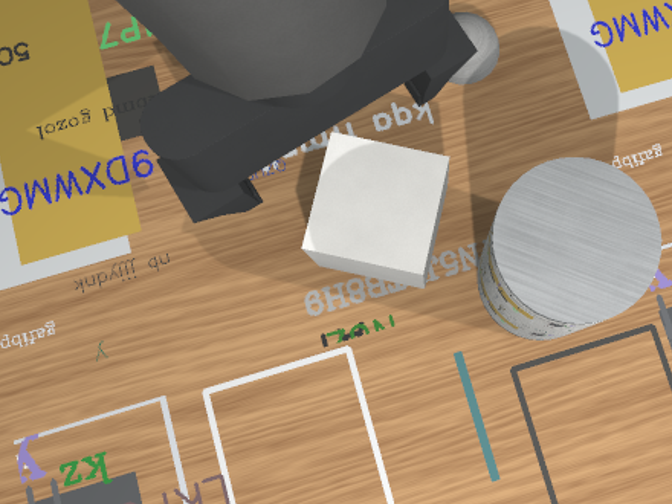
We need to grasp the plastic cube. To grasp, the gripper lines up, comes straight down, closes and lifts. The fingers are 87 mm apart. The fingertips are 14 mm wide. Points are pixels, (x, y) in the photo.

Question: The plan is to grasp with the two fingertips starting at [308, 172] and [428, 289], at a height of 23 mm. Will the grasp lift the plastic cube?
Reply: Yes.
